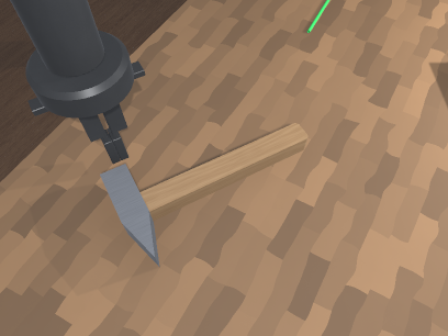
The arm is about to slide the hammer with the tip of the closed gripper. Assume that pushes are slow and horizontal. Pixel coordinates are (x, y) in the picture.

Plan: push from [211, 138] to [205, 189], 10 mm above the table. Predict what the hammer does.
It slides, and turns clockwise by about 25° (seen from above).
